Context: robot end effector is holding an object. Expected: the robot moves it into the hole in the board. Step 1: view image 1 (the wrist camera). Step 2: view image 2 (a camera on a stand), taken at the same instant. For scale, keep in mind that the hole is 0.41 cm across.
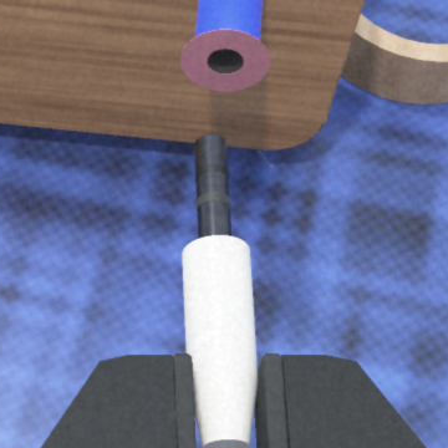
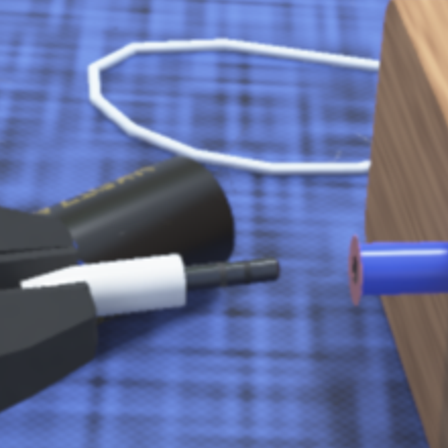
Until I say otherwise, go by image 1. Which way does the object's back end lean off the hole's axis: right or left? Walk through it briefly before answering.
Leading end at [210, 139]
30 mm back along its center line: [223, 393]
If it were straight, that would be at [187, 387]
The difference has a component of 36.0 px right
At about 10.14 px/mm, that's 36.0 / 10.14 = 3.6 mm
Its back end leans asin(3.6 / 30) = 7° that way, so its leading end points left
Final answer: right
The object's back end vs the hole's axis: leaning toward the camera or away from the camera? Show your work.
If it were straight, the object would be seen about 52° from end-on
It's seen about 55° from end-on
Its back end leans 55 - 52 = 3° away from the camera, so its leading end points toward the camera
Final answer: away
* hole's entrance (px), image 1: [225, 61]
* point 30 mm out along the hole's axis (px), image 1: [205, 293]
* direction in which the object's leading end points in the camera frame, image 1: [0.00, -0.94, 0.35]
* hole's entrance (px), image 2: [355, 270]
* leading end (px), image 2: [278, 268]
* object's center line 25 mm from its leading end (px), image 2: [101, 289]
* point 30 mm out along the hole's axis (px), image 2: [141, 275]
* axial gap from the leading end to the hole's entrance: 10.9 mm
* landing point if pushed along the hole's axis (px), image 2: [354, 266]
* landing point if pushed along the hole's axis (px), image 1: [217, 60]
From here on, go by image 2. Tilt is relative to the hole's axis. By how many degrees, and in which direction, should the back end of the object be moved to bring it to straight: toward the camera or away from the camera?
5°, away from the camera
